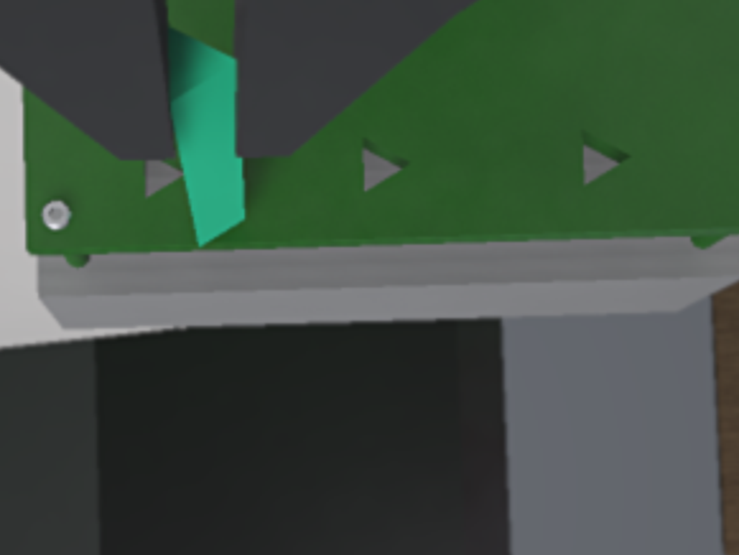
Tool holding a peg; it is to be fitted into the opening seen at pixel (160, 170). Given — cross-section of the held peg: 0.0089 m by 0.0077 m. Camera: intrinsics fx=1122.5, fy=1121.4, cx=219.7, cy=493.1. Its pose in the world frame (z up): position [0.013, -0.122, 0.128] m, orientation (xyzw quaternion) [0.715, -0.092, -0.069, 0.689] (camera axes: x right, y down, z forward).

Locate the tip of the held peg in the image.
x=213, y=220
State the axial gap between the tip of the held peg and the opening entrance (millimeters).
1.4
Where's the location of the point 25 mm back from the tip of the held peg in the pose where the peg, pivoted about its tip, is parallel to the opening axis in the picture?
x=211, y=171
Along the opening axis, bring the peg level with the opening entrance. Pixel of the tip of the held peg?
x=213, y=222
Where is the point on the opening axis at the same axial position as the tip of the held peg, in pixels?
x=159, y=167
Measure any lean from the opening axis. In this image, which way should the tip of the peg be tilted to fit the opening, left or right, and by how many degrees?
Left, 2 degrees
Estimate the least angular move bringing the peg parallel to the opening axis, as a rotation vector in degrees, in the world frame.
[0, 0, -2]
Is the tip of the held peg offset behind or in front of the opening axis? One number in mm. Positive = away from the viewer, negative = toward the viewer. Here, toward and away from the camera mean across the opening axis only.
-10.0
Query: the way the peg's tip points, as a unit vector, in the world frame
[-0.19, -0.98, -0.01]
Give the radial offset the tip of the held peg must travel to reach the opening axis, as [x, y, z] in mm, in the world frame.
[-8.6, 1.9, -9.2]
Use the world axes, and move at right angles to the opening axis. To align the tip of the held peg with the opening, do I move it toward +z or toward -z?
-z
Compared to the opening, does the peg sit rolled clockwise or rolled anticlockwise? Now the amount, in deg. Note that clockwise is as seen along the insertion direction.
0°
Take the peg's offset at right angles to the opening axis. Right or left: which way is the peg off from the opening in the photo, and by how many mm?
Right, 7.9 mm
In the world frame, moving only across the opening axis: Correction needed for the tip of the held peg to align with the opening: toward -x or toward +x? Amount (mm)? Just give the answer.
8.6 mm -x
